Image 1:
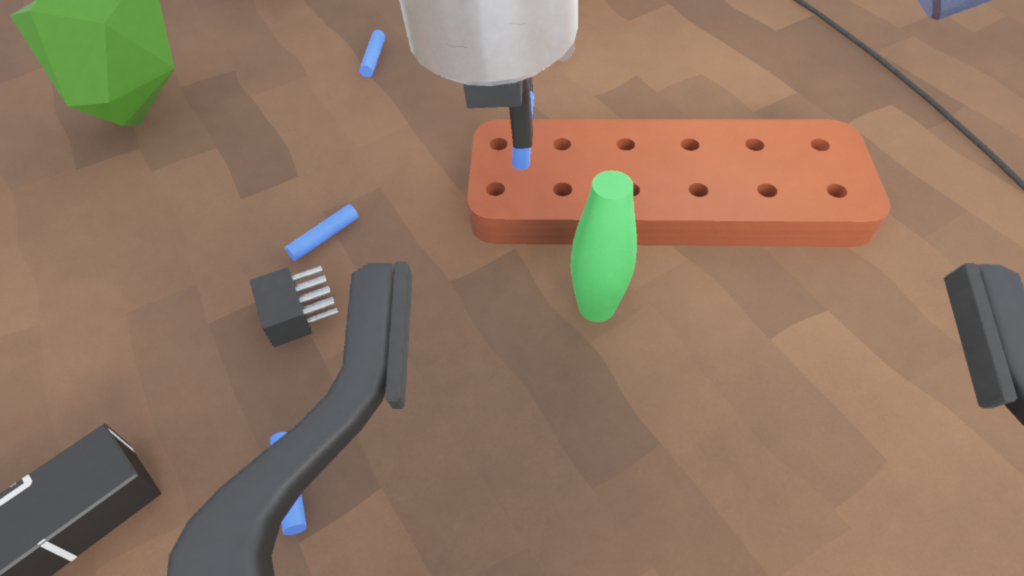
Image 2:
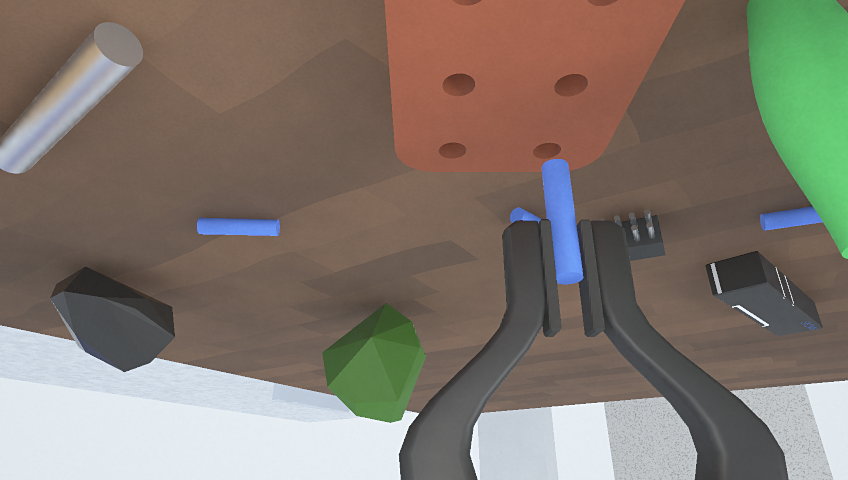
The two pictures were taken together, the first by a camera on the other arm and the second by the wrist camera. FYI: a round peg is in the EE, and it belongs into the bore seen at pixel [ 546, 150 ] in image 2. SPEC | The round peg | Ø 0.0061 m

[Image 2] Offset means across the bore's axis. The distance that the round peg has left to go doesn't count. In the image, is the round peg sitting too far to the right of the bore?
Yes
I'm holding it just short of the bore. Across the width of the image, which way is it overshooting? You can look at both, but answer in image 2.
To the right.
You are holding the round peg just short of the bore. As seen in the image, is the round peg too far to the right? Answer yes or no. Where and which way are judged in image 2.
Yes
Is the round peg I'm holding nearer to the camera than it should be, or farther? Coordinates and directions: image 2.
It's nearer than it should be.
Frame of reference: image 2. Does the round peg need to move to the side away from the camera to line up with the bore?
Yes
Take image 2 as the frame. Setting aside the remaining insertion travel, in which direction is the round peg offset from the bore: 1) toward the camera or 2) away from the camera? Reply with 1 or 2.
1
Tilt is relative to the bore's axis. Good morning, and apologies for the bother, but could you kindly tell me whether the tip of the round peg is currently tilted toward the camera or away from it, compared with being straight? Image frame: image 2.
Away
